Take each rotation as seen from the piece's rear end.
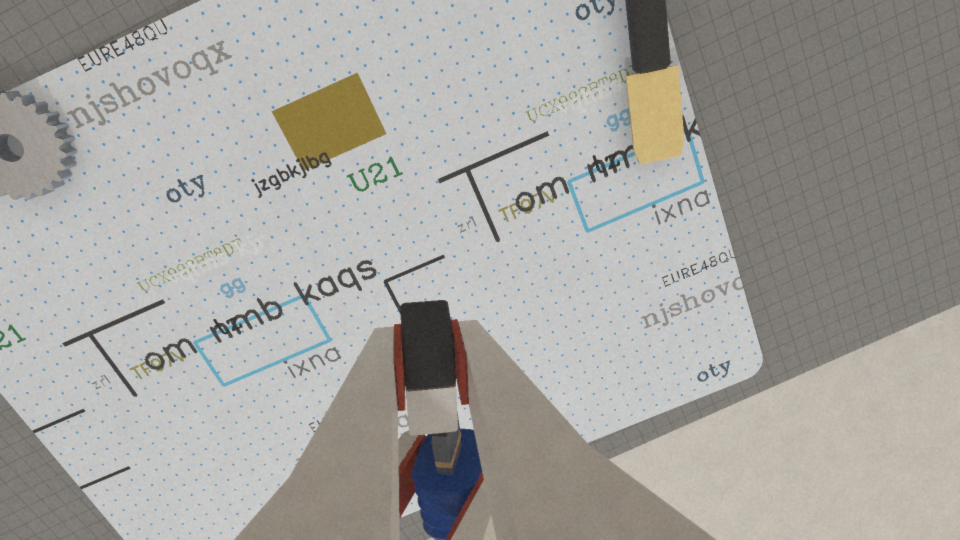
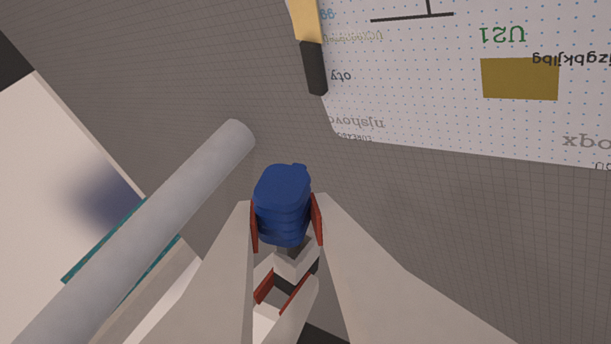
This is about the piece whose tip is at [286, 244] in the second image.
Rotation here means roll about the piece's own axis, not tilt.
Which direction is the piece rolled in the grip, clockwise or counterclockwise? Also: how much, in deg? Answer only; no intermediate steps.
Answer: clockwise, 23°
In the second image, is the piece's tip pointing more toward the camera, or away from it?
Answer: away
